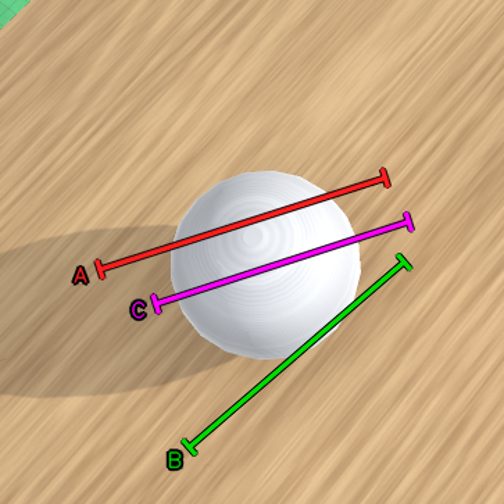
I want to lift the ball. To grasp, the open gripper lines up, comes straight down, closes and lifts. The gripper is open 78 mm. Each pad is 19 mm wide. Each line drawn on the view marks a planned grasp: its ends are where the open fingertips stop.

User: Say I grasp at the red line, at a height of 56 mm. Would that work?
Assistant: No
